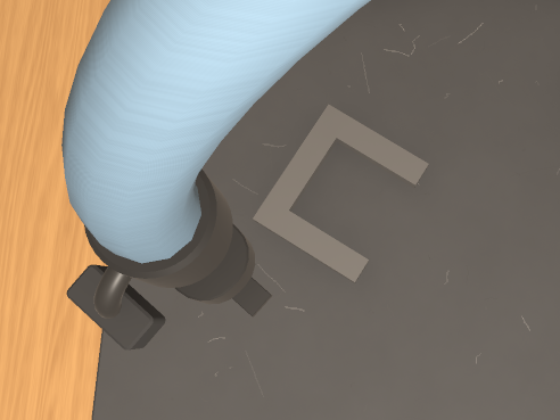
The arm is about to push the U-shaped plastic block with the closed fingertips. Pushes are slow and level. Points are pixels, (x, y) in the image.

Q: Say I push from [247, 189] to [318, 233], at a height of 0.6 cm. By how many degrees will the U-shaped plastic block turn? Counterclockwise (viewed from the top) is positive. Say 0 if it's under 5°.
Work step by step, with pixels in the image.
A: In the image, it goes mostly right.
The center of mass is at [330, 186].
The push's line passes below the center of mass.
Pushing right, below the center of mass, turns it counterclockwise.
Answer: 32
